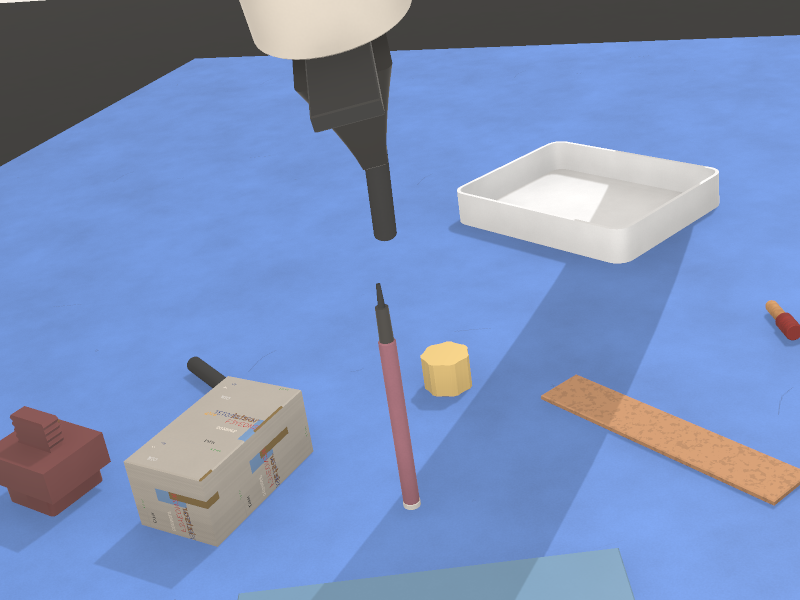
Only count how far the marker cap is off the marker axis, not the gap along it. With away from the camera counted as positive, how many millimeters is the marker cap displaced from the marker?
4.5 mm

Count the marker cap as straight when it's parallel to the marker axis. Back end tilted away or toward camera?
toward

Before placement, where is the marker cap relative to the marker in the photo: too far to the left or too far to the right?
It's too far to the right.

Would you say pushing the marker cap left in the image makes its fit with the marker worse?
No

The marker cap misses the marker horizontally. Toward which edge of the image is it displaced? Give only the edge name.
right
